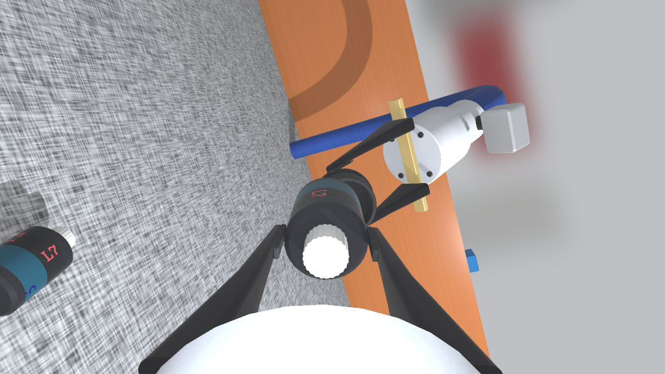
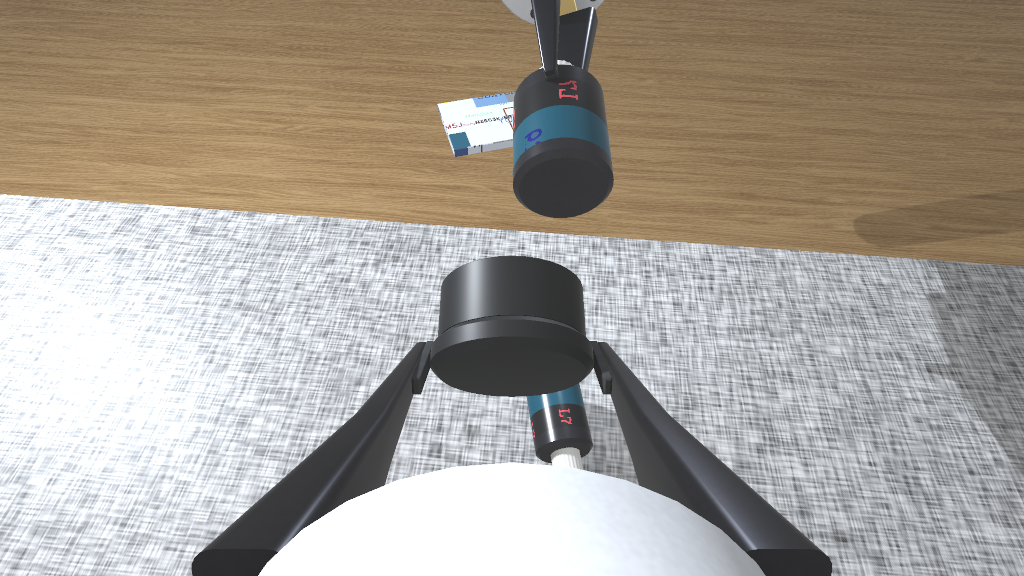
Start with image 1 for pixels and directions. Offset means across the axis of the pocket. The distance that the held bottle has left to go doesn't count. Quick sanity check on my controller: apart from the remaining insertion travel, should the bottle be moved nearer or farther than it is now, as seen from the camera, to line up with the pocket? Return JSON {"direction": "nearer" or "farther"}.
{"direction": "farther"}

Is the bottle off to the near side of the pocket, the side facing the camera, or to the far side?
near

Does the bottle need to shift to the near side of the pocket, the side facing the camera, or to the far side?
far

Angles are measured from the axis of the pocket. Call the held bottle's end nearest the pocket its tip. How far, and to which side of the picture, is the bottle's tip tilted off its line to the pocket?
4° to the right

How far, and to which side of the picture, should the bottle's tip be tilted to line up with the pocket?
4° to the left

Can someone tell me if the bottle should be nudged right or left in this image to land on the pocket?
It should be nudged right.
